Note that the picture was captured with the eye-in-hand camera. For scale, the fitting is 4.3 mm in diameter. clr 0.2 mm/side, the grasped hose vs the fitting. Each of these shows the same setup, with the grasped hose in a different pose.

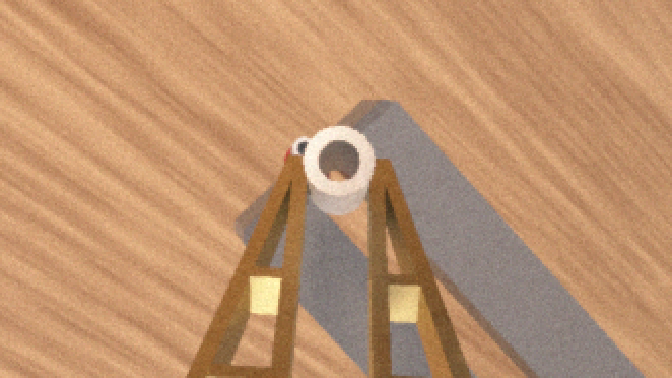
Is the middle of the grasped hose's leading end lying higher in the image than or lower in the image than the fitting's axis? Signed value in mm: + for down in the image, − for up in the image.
7.0
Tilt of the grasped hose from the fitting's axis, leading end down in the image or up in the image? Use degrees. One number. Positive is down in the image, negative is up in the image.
0

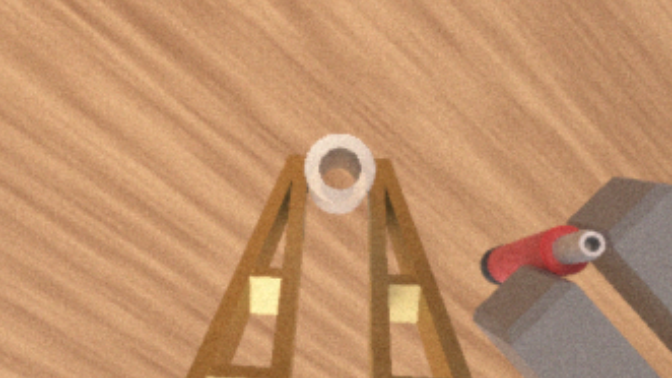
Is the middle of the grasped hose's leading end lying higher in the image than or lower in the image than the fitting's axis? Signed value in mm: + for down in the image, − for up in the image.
-8.1
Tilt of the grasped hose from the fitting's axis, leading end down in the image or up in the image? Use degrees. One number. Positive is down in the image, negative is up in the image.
-3

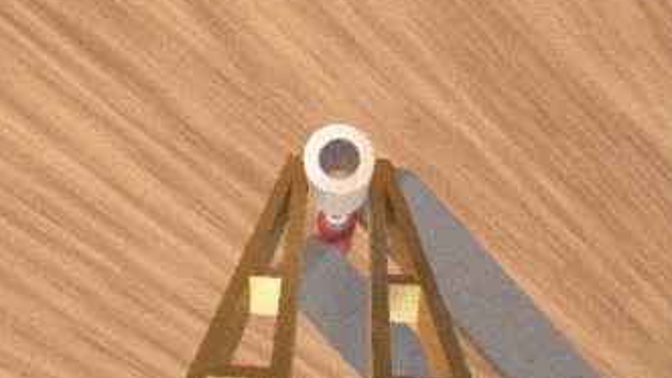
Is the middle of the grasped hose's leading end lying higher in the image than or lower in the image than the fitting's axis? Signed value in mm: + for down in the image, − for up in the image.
0.0
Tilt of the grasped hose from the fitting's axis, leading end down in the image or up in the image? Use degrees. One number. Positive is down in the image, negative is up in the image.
0

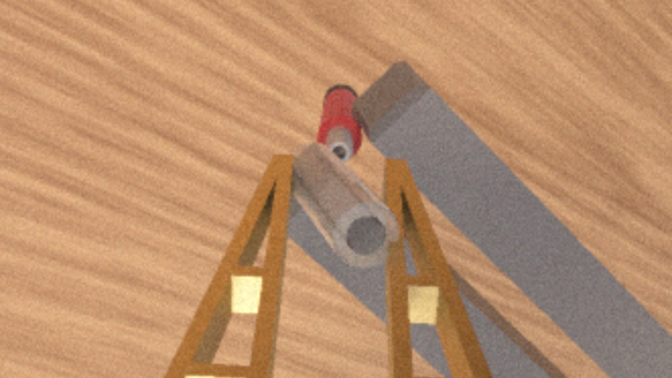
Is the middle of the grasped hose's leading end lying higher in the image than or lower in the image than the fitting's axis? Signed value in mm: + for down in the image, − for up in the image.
0.3
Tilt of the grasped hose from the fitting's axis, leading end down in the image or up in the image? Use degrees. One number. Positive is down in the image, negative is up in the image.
-7

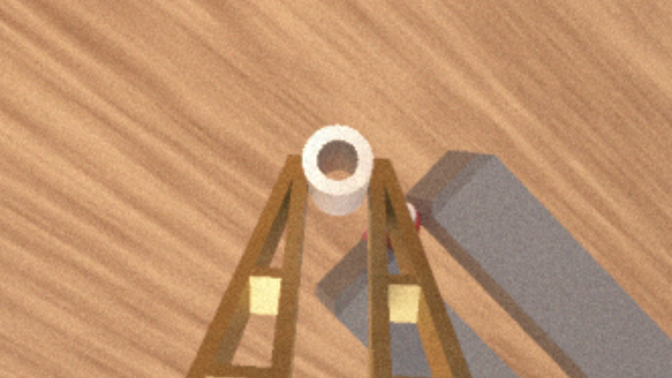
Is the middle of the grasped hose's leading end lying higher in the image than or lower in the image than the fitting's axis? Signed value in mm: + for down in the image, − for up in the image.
-3.6
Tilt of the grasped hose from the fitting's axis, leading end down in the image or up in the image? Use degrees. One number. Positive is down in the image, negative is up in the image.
0

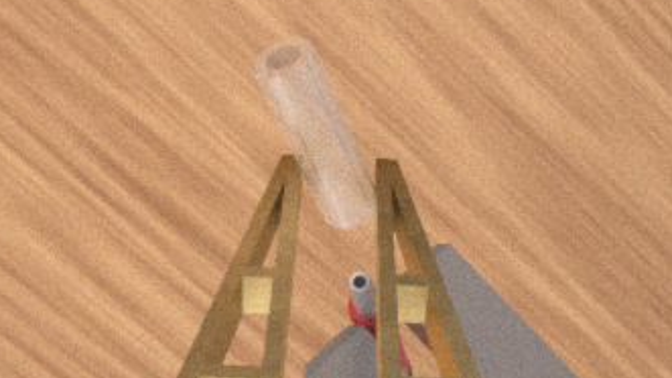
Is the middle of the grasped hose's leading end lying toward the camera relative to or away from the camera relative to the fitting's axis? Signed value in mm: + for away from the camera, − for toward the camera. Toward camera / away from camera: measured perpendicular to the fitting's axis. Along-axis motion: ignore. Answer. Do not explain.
0.7
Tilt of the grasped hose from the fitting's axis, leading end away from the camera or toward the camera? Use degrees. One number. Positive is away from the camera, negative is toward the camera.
-29

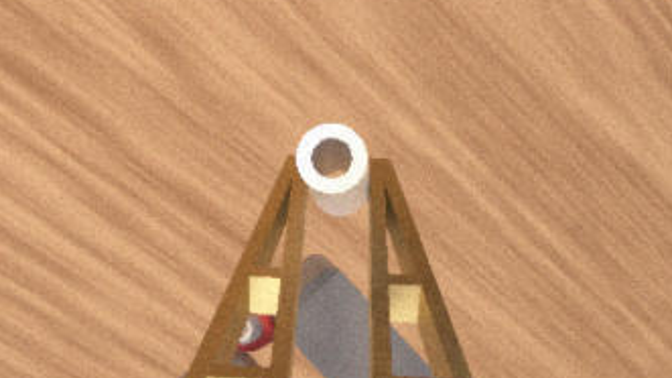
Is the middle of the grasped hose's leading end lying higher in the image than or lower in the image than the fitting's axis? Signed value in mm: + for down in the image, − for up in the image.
-19.1
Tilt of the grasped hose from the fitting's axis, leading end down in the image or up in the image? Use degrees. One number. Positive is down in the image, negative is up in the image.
0
